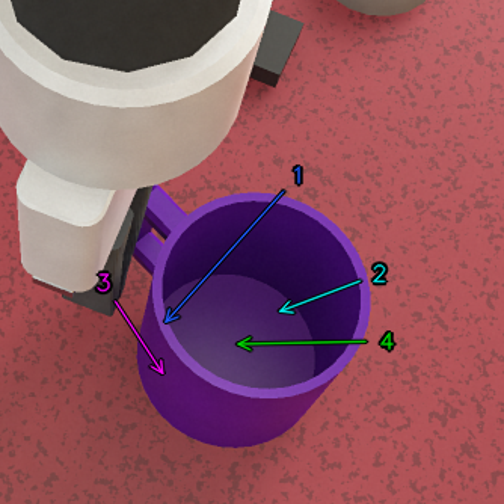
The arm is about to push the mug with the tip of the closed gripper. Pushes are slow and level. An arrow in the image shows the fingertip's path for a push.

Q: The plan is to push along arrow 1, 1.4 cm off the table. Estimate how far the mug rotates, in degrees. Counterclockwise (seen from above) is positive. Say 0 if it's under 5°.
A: 29
